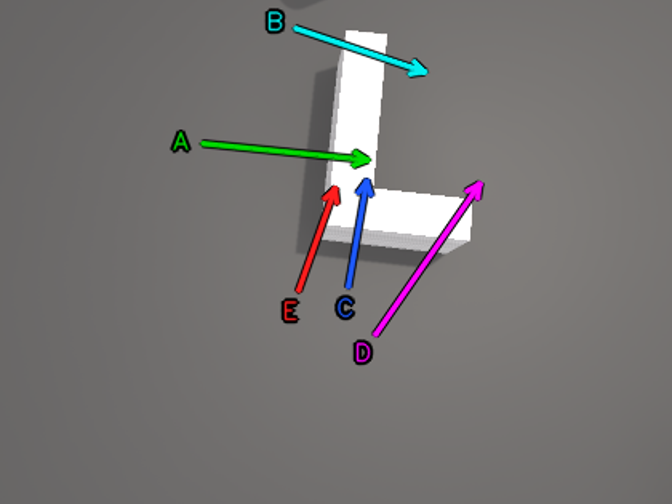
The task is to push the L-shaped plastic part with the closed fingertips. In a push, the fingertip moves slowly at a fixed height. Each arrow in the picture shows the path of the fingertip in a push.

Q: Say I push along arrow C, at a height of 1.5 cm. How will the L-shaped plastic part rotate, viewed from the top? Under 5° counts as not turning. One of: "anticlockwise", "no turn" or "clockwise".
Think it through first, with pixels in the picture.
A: The push goes from (348, 286) to (366, 181).
In the picture, it goes mostly up.
The center of mass is at (371, 166).
The push's line passes through the center of mass.
Pushing up, through the center of mass, slides it with almost no turn.
Answer: no turn
